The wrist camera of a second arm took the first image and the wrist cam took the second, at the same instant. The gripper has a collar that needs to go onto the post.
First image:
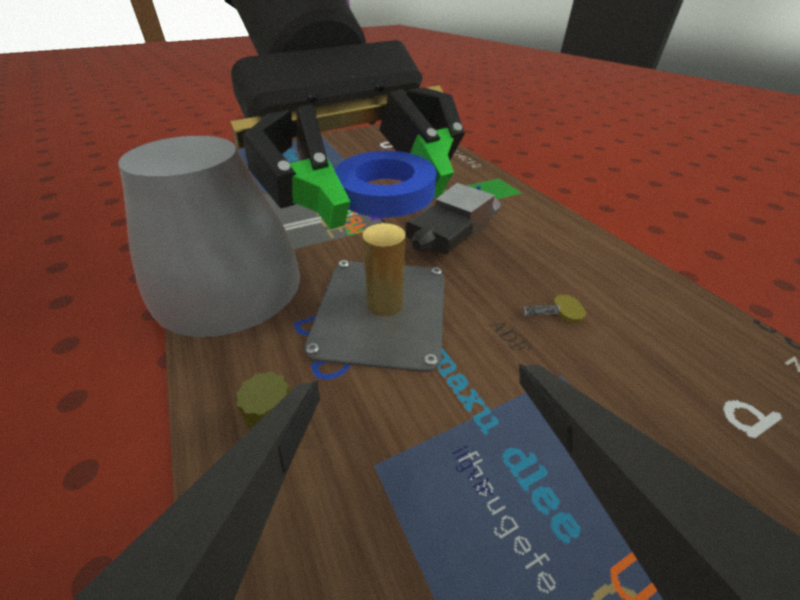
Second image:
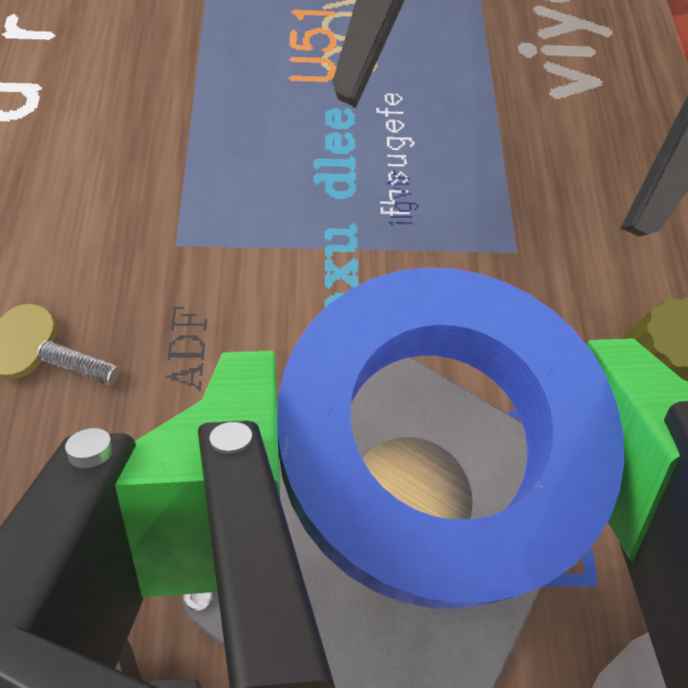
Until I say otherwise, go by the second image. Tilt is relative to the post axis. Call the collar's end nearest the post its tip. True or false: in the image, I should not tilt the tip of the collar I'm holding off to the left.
True
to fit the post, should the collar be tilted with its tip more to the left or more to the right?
right
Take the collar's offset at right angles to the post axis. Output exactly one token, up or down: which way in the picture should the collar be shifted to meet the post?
down
